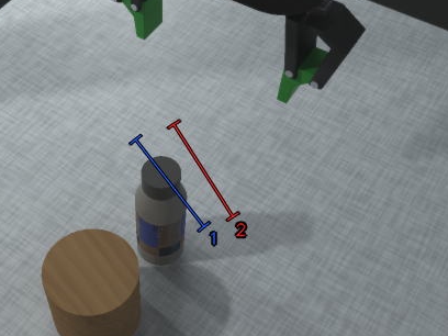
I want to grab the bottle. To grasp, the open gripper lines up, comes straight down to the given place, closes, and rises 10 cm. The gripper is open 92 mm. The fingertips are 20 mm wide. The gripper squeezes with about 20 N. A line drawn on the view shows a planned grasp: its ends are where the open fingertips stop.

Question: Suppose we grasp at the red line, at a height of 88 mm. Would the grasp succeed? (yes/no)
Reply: no
